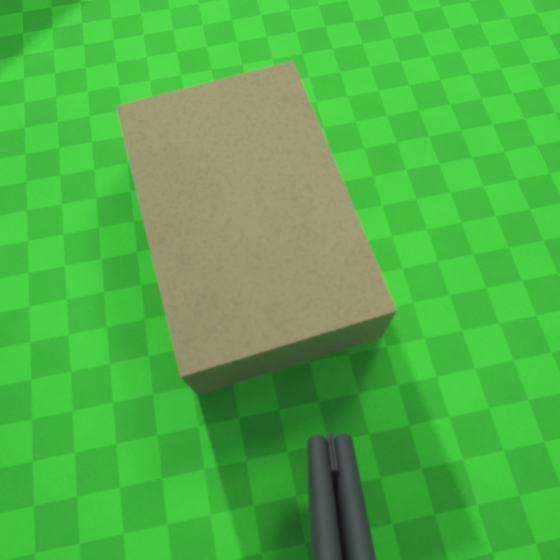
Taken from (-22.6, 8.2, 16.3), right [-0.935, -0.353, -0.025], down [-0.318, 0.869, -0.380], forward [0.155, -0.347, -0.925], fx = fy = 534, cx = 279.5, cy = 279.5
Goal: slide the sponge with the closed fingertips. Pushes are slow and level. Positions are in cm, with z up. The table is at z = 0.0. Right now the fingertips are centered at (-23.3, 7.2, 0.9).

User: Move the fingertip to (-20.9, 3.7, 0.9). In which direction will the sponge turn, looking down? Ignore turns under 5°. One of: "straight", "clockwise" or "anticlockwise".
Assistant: straight

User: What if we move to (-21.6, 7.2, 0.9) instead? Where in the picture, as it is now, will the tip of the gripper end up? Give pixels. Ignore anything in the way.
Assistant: (271, 446)
